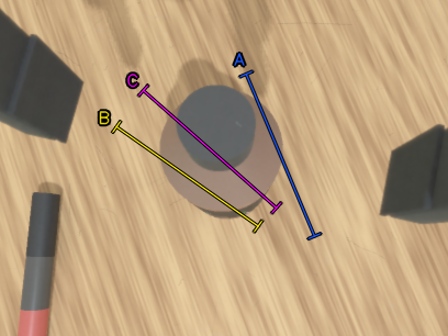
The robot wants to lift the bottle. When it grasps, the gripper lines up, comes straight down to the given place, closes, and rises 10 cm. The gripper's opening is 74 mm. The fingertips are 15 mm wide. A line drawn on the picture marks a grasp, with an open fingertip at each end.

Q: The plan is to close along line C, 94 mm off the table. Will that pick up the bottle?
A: Yes.
